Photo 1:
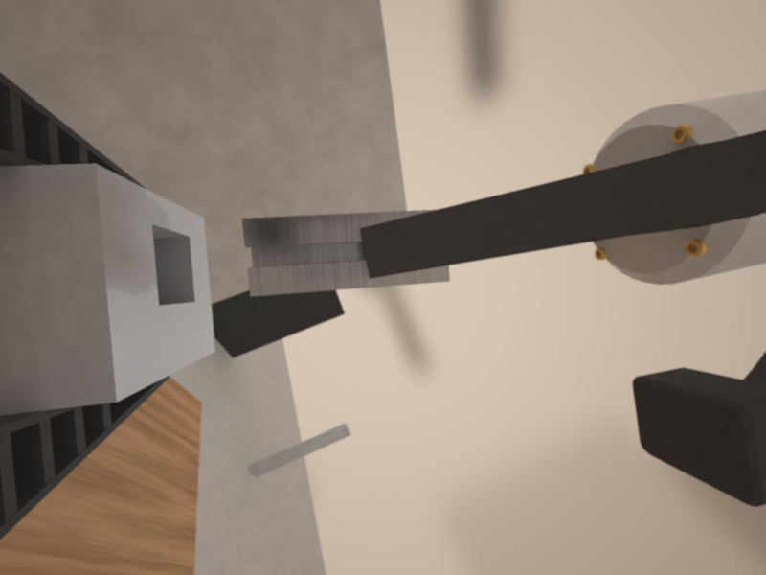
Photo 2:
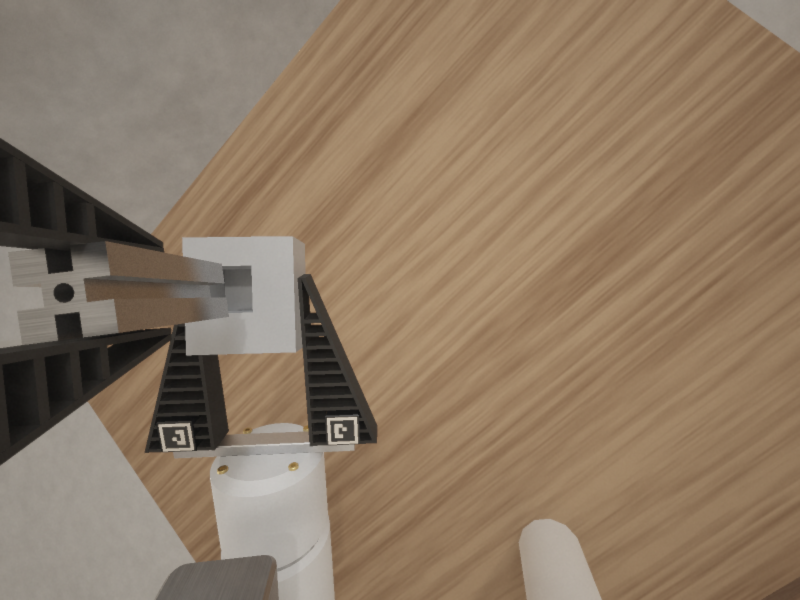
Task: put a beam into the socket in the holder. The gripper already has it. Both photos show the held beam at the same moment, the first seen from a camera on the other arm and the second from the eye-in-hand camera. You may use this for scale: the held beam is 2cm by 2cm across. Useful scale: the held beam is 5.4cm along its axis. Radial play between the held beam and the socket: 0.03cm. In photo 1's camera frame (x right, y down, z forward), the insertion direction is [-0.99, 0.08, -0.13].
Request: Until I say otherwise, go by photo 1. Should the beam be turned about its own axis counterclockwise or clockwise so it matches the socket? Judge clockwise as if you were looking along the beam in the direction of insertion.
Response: clockwise

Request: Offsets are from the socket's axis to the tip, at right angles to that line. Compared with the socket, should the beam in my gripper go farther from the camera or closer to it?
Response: It should go farther from the camera.

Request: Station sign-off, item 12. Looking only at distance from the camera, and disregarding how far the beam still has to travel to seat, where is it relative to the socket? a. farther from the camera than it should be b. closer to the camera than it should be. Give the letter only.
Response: b

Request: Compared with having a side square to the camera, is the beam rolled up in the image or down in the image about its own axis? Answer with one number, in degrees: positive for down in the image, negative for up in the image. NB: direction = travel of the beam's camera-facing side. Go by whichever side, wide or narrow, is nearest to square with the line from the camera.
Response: 0
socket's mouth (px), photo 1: (175, 267)
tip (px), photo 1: (255, 257)
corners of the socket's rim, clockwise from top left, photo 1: (151, 224), (189, 236), (195, 301), (159, 305)
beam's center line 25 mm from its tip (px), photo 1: (343, 252)
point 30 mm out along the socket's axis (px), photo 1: (284, 259)
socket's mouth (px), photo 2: (228, 289)
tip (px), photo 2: (198, 293)
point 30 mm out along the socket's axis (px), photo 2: (189, 288)
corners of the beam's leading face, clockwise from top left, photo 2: (166, 270), (221, 263), (229, 316), (174, 323)
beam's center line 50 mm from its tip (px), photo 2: (79, 293)
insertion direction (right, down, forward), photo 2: [-0.05, -0.02, 1.00]
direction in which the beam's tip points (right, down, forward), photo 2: [-0.05, -0.02, 1.00]
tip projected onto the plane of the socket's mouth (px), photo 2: (225, 293)
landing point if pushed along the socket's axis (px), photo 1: (172, 262)
